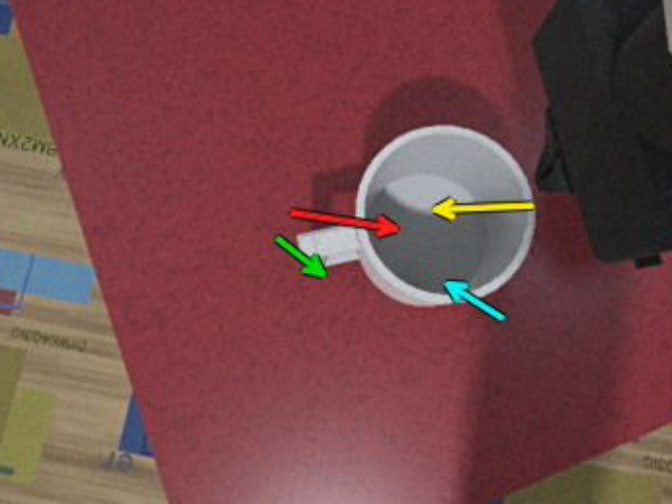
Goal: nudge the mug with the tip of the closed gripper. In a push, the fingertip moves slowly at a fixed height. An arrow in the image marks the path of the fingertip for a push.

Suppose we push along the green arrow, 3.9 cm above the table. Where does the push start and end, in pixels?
From [278, 239] to [322, 273]

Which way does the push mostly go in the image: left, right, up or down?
right

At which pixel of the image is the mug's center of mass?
[420, 230]

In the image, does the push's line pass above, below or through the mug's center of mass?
Below it

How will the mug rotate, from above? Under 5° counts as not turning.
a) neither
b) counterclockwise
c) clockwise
b
